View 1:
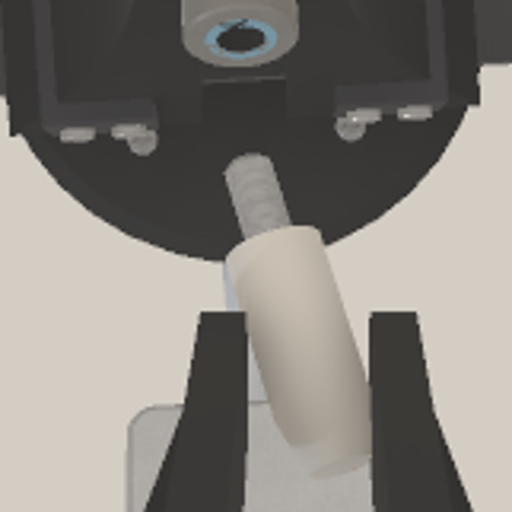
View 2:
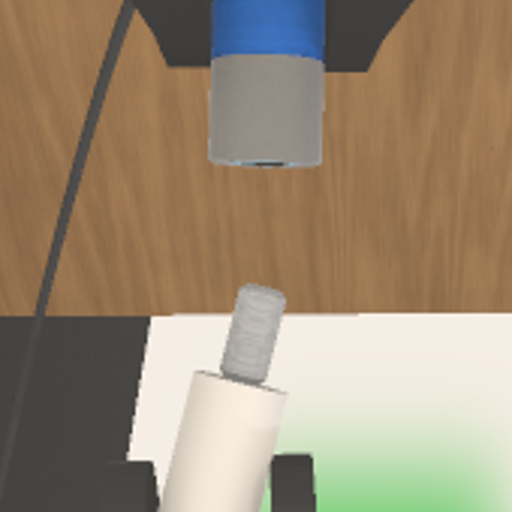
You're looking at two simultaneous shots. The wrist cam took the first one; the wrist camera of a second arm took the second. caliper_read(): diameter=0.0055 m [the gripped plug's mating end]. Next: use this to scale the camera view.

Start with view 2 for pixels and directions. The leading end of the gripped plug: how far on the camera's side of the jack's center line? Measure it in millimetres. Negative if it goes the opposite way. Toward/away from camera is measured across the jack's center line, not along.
2.9
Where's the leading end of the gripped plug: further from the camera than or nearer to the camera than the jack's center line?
nearer
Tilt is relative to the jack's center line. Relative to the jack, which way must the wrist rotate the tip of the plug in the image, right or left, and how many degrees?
Left, 12.5 degrees
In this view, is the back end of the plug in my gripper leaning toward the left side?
Yes
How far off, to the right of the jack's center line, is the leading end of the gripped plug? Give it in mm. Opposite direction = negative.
0.4
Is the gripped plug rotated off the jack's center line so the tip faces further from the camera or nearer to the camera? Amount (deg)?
3.5 deg further
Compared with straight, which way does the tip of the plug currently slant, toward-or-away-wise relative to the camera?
Away from the camera
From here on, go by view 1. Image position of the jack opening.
(241, 39)
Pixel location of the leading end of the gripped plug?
(245, 161)
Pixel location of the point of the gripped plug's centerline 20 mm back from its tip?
(296, 321)
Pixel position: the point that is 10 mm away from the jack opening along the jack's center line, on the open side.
(246, 114)
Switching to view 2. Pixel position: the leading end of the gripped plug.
(264, 287)
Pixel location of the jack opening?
(264, 163)
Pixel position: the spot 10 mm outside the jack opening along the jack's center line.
(262, 248)
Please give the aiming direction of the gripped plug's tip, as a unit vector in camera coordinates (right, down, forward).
[0.24, -0.96, 0.13]
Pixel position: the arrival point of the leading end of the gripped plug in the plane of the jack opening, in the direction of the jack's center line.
(268, 161)
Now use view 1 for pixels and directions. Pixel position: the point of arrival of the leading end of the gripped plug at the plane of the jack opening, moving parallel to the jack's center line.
(238, 52)
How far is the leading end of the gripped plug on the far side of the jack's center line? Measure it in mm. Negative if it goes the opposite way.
2.9
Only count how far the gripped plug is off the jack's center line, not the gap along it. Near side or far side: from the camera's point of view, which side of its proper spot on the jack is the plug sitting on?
Far side
